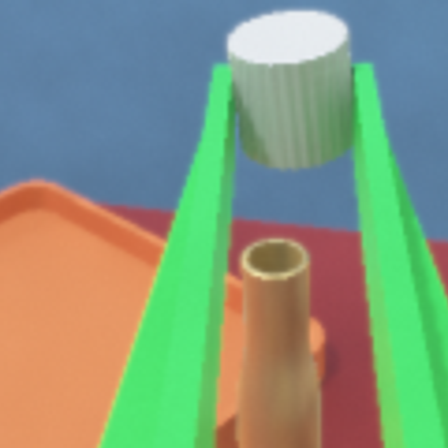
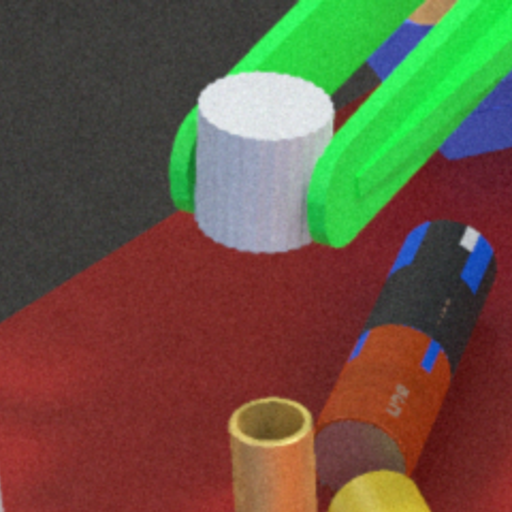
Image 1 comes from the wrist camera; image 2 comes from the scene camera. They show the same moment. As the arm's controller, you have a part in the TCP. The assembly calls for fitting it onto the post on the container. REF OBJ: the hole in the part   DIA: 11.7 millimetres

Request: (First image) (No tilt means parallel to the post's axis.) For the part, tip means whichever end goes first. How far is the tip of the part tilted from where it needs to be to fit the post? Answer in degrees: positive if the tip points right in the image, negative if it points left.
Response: +4.8°

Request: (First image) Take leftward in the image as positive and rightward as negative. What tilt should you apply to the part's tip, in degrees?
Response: 4.8°

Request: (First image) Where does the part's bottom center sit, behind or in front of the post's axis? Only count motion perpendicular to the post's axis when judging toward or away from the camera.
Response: In front

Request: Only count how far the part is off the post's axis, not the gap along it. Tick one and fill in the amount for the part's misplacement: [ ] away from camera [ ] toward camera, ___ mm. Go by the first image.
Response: Toward camera, 7.4 mm

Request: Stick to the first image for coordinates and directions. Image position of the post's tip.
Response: (275, 257)

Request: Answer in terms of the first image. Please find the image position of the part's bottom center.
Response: (298, 138)

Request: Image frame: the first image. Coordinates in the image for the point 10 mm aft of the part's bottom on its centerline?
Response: (291, 73)

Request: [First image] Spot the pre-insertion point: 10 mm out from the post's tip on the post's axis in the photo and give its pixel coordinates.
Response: (273, 200)

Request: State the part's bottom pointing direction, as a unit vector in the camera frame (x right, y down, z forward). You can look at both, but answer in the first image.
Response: [0.10, 0.90, 0.43]

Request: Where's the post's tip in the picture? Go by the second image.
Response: (270, 421)

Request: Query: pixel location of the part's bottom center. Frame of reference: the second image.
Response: (261, 217)

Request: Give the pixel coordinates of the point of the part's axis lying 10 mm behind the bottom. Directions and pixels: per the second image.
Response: (264, 145)

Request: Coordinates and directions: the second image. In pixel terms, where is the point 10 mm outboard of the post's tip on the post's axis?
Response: (266, 353)

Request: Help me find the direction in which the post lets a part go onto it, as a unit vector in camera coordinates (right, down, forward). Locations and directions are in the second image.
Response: [0.00, 0.79, 0.61]

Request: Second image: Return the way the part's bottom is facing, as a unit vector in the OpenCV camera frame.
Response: [-0.09, 0.79, 0.61]

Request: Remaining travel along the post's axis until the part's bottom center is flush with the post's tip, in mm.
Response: 24.3 mm

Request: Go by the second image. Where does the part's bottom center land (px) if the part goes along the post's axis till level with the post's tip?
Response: (270, 382)

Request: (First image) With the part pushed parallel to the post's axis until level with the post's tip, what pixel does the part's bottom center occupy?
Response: (300, 286)
